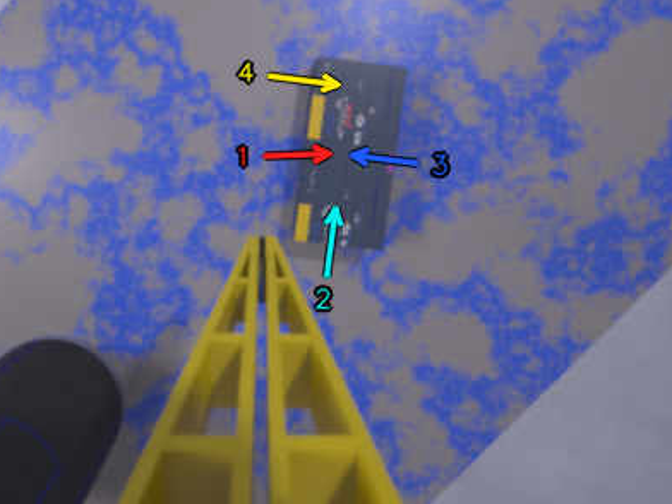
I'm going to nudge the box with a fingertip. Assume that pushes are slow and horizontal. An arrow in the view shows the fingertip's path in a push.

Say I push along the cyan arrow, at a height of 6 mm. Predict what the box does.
It slides along with almost no turn.
